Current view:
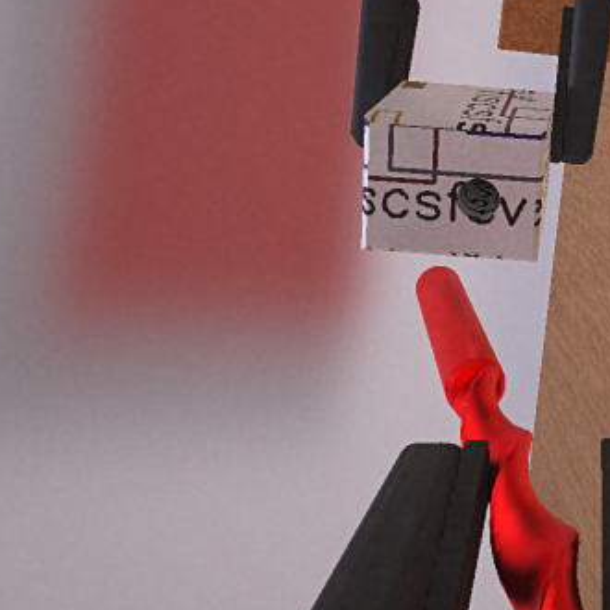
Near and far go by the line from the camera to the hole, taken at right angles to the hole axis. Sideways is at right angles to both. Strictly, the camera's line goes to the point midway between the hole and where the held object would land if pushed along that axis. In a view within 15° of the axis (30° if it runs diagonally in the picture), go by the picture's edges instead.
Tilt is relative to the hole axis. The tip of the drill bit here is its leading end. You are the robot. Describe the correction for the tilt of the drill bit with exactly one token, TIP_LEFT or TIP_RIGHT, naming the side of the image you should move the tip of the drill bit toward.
TIP_RIGHT
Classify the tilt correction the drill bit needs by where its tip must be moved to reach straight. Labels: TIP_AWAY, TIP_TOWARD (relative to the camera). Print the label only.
TIP_TOWARD
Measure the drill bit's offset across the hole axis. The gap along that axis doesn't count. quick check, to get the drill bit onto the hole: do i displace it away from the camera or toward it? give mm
toward the camera, 11.1 mm
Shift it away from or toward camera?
Toward
